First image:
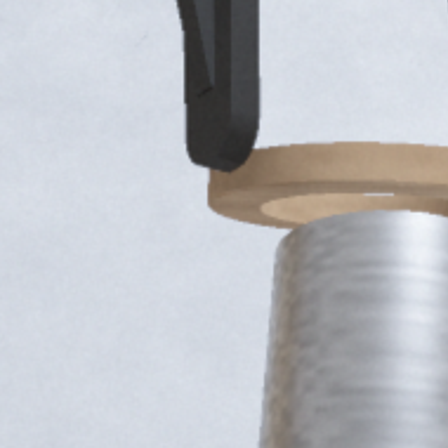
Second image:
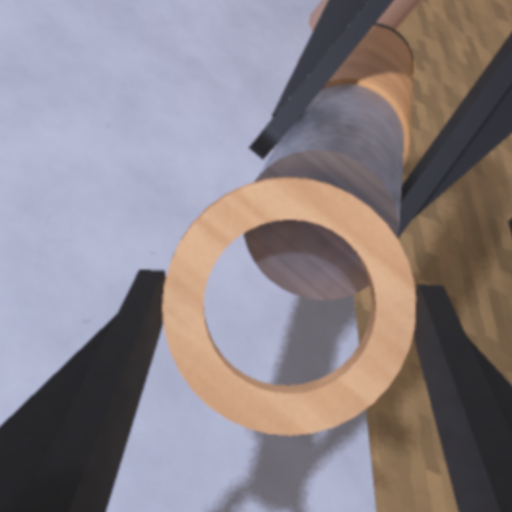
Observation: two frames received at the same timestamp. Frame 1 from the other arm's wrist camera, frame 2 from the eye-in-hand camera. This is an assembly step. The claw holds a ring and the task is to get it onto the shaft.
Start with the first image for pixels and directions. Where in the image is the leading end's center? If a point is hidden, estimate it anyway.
[372, 212]
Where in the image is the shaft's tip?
[394, 263]
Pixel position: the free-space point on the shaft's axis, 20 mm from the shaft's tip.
[401, 97]
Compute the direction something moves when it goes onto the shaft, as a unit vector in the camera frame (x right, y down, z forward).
[-0.05, 0.87, -0.48]
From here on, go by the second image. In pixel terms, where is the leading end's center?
[287, 300]
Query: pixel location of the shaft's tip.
[319, 225]
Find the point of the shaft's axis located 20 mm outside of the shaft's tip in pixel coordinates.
[304, 272]
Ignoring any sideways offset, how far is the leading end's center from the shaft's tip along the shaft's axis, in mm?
10.1 mm
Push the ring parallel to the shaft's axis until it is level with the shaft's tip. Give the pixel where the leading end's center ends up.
[296, 275]
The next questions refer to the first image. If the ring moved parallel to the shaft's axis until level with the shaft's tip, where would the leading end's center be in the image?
[368, 295]
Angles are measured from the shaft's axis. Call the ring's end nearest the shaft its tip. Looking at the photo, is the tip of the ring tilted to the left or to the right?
To the right.
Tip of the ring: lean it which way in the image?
Left
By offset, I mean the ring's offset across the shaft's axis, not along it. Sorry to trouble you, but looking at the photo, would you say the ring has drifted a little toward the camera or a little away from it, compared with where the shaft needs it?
away
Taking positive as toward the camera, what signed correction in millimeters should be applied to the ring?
+8.9 mm
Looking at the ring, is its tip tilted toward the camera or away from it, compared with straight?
away
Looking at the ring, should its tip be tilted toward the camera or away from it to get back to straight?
toward
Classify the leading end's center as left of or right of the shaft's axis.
Left
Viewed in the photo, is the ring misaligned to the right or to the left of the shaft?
Left
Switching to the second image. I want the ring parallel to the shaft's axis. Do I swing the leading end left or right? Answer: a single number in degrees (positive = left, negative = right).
-8
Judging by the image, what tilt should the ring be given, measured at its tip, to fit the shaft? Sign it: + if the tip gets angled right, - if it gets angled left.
8°
